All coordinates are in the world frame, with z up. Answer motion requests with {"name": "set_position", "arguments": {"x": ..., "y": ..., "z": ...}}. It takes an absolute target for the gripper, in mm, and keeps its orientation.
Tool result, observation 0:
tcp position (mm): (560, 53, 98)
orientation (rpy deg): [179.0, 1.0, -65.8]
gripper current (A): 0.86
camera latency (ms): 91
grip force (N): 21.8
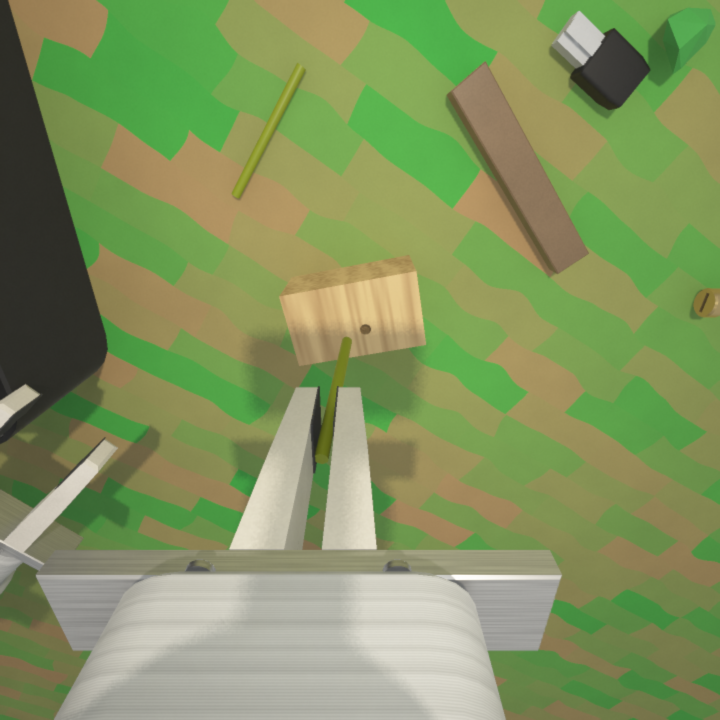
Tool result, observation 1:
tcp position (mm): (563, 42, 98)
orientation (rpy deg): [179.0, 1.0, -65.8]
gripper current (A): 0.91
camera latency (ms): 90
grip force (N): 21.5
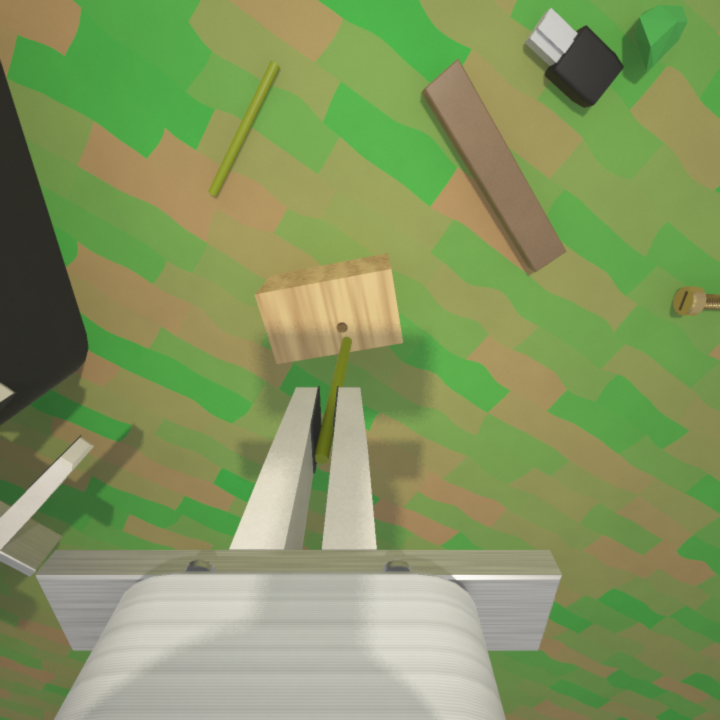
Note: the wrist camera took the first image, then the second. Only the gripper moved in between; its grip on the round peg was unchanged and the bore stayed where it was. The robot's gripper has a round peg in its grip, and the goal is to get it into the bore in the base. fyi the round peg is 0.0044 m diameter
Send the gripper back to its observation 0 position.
{"name": "set_position", "arguments": {"x": 560, "y": 53, "z": 98}}

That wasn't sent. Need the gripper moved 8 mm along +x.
{"name": "set_position", "arguments": {"x": 571, "y": 42, "z": 98}}
